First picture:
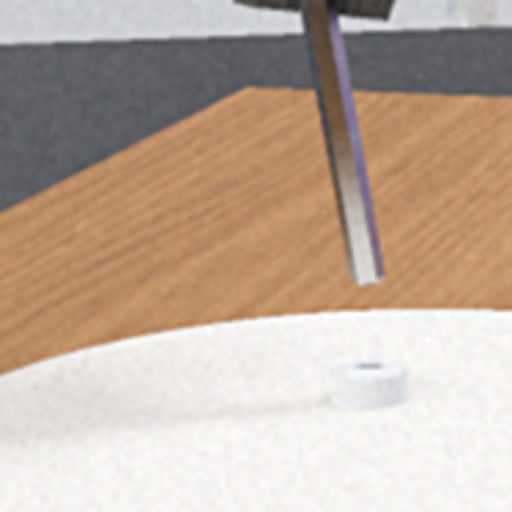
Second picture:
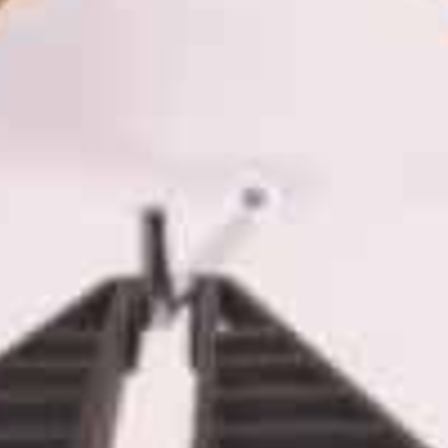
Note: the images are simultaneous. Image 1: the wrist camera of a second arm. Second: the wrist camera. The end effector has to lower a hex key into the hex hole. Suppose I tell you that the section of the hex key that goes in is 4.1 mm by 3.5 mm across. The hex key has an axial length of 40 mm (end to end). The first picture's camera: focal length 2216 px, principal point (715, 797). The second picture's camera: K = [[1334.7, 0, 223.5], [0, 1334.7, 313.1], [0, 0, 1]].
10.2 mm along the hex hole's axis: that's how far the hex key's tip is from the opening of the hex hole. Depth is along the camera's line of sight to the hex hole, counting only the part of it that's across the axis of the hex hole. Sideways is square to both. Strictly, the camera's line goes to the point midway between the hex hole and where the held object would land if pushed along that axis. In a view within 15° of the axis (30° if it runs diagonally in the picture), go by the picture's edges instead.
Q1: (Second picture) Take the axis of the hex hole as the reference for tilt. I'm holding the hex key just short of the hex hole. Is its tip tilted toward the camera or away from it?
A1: Toward the camera.
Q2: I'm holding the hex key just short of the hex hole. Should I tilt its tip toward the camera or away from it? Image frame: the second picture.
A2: Away from the camera.
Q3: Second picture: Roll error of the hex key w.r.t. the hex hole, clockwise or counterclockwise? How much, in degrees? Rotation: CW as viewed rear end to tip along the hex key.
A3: Unclear from this view: somewhere between 14 degrees clockwise and 27 degrees counterclockwise. I'd look again from closer, or from another side.
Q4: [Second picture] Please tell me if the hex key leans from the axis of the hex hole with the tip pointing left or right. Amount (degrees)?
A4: right, 7 degrees
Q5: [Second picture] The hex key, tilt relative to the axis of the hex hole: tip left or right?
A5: right
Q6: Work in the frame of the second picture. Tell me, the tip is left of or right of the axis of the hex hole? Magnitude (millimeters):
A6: right, 0.5 mm
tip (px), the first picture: (368, 279)
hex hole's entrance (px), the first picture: (369, 364)
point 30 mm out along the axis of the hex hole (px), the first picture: (353, 99)
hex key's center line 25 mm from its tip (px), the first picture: (327, 57)
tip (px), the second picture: (244, 224)
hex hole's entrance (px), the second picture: (253, 198)
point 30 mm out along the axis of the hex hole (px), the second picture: (222, 259)
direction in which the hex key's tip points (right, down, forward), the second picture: [0.29, -0.34, 0.89]
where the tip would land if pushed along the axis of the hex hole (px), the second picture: (253, 205)
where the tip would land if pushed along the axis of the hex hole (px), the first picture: (373, 366)
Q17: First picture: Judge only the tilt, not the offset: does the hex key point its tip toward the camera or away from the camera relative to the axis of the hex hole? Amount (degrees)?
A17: away, 4 degrees
